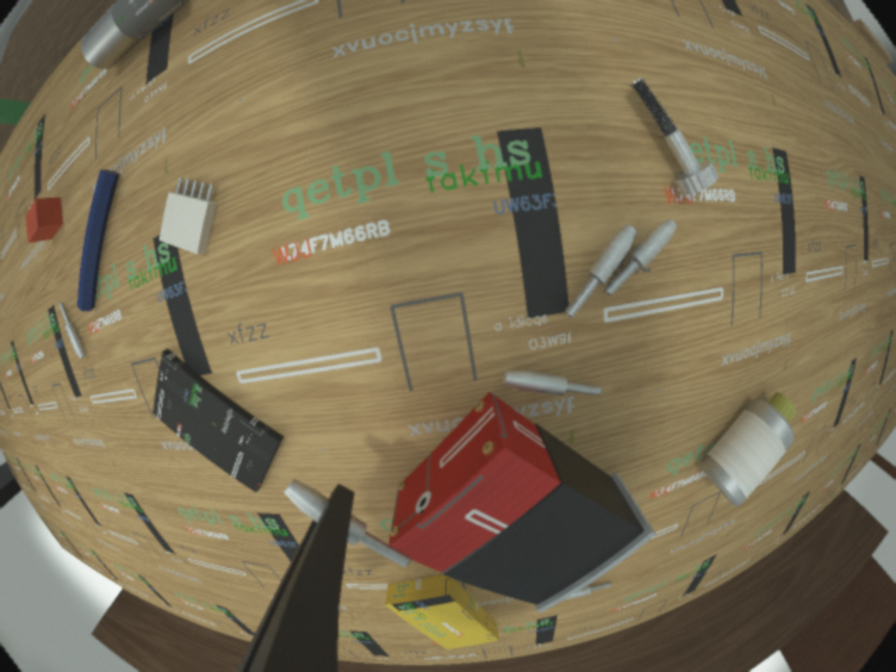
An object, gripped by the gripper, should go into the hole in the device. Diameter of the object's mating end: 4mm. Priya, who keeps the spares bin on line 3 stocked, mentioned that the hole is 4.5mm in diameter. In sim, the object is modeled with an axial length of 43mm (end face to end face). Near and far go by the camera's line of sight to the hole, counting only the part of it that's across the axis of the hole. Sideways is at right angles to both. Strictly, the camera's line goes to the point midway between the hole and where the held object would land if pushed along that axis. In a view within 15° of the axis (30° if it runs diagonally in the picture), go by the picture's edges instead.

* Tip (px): (407, 562)
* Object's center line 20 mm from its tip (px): (353, 530)
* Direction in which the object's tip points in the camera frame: [0.76, 0.64, 0.12]
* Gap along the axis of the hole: 2 mm
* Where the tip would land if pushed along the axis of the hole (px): (413, 564)
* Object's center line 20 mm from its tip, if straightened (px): (351, 534)
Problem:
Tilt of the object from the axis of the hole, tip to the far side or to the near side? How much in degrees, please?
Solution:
1° to the near side
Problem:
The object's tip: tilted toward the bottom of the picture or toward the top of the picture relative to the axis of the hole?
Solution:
Down
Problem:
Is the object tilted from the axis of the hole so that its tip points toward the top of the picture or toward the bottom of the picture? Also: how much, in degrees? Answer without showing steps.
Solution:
4° down
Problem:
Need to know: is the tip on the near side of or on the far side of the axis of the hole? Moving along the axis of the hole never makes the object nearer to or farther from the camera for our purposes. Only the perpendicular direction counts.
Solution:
Near side
